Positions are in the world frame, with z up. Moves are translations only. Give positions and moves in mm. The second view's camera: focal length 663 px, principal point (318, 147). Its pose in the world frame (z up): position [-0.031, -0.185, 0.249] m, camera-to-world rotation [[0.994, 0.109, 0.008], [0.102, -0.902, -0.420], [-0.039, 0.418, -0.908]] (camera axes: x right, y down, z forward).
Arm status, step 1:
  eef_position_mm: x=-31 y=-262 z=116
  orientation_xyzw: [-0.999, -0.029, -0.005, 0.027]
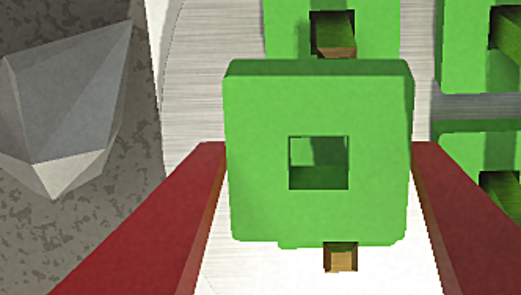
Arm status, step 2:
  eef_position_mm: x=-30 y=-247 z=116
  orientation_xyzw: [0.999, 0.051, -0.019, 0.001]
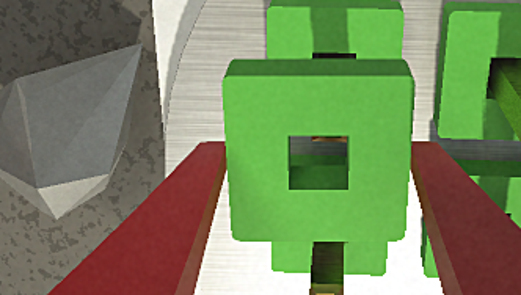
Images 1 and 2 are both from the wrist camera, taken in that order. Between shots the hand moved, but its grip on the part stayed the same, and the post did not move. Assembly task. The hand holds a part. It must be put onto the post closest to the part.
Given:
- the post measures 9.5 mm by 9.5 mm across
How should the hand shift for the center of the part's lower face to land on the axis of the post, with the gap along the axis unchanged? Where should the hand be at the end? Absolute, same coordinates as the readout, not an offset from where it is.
x=-27 y=-247 z=116
